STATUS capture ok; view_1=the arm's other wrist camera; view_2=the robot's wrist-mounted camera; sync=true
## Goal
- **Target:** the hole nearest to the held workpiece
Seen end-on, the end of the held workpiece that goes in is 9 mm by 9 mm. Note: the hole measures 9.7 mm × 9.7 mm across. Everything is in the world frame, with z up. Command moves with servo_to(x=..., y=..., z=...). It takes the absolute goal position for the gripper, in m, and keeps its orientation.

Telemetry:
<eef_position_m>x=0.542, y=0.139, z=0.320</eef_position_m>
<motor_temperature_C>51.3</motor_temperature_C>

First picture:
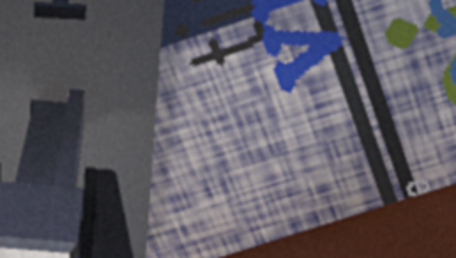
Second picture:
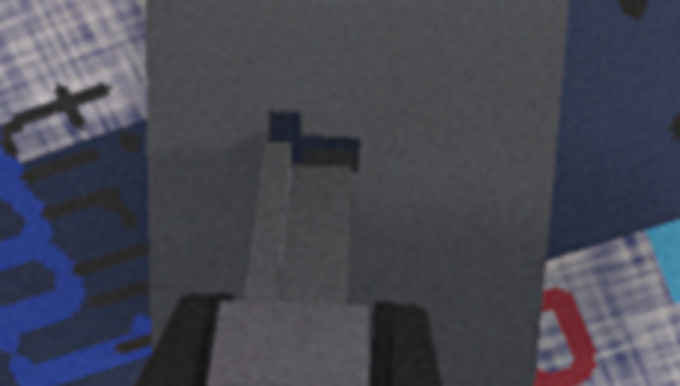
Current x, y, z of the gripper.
x=0.542, y=0.139, z=0.320

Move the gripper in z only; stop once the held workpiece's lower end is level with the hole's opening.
servo_to(x=0.542, y=0.139, z=0.318)
